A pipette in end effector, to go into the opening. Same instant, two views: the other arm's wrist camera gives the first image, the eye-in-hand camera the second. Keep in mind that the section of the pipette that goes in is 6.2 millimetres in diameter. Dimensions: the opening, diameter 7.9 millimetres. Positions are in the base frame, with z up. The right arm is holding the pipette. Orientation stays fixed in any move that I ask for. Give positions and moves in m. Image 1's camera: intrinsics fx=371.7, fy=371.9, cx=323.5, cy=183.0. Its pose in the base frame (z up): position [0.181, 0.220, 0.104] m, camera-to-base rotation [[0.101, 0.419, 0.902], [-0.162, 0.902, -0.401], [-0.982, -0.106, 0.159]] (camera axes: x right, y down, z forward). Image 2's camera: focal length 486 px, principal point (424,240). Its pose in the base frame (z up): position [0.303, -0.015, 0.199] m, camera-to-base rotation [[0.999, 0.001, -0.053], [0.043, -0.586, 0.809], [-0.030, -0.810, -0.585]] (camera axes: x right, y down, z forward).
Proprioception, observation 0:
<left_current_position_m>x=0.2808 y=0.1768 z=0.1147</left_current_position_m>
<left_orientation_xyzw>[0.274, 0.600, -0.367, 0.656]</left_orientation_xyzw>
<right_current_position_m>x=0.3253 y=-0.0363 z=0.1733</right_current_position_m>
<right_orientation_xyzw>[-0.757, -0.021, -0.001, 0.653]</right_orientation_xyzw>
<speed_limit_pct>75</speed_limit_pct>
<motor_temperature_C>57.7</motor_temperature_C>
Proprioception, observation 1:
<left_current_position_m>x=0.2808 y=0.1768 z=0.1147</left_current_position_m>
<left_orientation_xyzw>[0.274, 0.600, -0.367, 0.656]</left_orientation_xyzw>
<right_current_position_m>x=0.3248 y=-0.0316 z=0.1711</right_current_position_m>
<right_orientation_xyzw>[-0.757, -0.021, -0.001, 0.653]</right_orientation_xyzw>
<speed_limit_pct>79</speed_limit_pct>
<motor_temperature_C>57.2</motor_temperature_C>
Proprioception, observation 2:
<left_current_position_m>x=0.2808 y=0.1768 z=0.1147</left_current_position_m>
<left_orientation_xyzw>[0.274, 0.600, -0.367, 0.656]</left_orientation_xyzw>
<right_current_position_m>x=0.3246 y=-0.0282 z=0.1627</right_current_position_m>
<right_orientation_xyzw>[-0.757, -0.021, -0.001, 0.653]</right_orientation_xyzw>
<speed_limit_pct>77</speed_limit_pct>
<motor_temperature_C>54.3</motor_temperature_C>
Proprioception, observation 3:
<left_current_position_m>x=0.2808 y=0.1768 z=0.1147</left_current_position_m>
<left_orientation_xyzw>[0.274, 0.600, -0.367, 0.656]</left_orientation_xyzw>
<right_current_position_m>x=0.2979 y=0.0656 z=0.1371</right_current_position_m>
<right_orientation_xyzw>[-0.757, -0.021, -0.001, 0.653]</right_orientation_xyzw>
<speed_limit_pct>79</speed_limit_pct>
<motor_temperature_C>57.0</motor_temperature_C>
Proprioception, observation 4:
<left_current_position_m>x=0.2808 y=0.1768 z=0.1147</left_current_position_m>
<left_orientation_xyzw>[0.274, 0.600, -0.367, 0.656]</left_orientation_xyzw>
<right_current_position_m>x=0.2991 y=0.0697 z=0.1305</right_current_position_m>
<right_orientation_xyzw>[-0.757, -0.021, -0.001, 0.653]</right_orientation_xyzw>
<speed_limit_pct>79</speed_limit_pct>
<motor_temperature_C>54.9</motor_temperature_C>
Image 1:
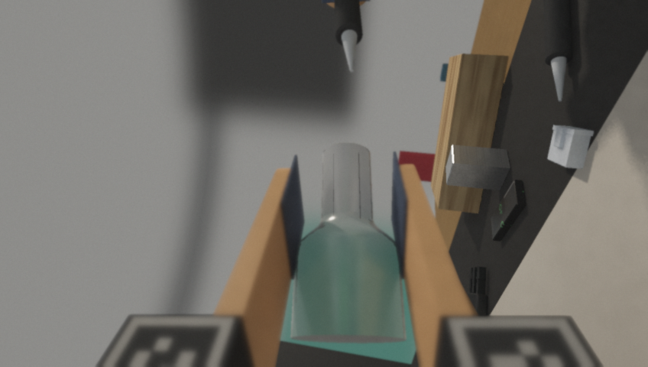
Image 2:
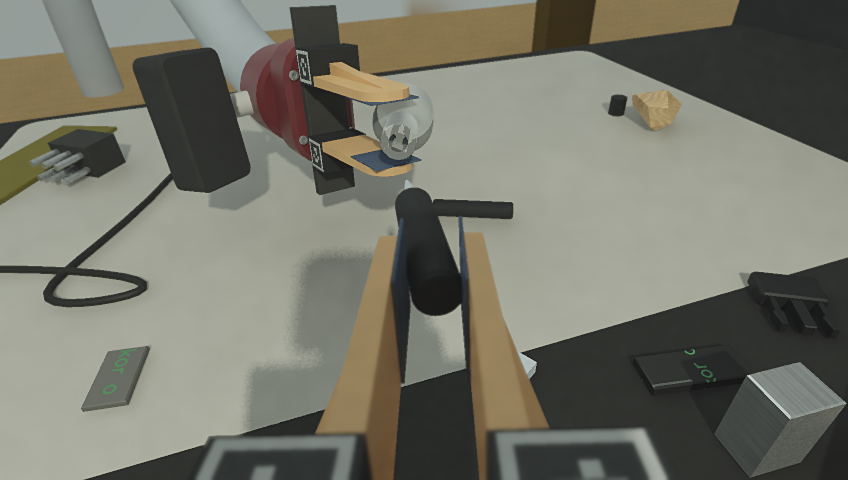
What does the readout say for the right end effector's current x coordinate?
0.2991 m
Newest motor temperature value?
54.9 C
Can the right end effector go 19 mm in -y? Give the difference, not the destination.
x=0.0000 y=-0.0190 z=0.0000
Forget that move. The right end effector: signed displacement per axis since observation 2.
x=-0.0255 y=0.0979 z=-0.0322
